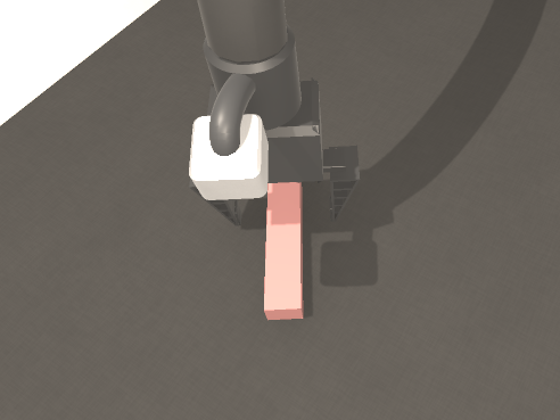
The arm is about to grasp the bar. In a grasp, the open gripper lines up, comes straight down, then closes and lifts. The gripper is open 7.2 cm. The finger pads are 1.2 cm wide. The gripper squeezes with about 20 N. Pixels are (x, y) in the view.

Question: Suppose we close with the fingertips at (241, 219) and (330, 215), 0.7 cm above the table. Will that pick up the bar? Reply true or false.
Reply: true
